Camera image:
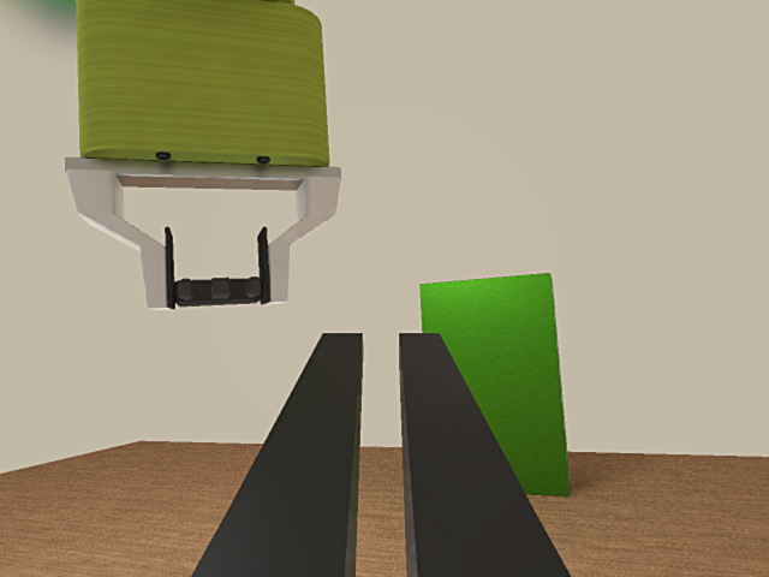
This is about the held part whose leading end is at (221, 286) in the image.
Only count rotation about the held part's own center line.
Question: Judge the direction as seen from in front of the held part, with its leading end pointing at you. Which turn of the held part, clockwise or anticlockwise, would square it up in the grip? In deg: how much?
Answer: anticlockwise, 0.2°
